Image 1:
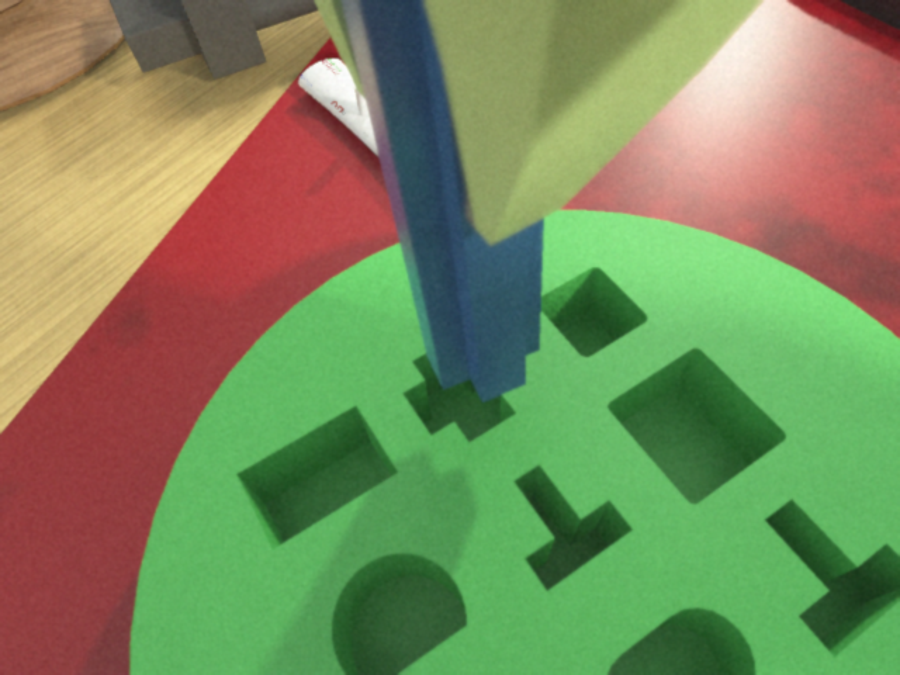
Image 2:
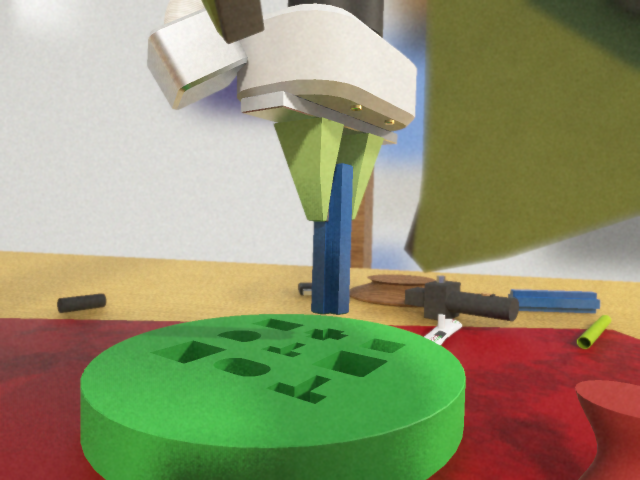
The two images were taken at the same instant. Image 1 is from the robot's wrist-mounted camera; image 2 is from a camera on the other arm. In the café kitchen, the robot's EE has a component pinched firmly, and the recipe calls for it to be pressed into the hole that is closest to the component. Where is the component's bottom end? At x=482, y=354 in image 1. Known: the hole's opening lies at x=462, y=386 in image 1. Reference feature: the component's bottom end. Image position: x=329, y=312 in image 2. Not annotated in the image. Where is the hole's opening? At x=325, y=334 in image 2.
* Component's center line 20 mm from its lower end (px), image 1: x=475, y=284
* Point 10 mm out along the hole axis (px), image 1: x=460, y=360
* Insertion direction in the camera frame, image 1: [0.05, 0.53, 0.85]
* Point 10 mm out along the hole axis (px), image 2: x=326, y=314
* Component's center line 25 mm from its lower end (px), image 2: x=331, y=262
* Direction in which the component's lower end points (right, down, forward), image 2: [-0.03, 1.00, -0.01]
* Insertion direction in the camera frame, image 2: [-0.02, 1.00, 0.04]
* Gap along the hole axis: 12.1 mm
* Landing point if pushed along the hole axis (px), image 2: x=329, y=336
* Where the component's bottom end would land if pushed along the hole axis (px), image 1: x=483, y=386

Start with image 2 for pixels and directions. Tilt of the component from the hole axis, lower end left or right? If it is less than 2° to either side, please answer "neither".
neither

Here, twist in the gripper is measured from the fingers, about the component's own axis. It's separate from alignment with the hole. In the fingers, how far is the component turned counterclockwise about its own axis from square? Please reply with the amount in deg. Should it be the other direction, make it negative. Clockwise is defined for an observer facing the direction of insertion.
-10

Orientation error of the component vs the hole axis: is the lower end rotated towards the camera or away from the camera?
Towards

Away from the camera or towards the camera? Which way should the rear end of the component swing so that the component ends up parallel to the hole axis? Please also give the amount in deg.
3° towards

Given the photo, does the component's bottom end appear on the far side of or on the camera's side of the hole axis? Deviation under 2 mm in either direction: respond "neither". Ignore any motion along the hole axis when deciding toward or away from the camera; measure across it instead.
Camera's side

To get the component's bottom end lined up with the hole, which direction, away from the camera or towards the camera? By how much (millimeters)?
3.7 mm away

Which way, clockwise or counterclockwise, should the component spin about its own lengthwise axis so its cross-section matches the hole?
Counterclockwise
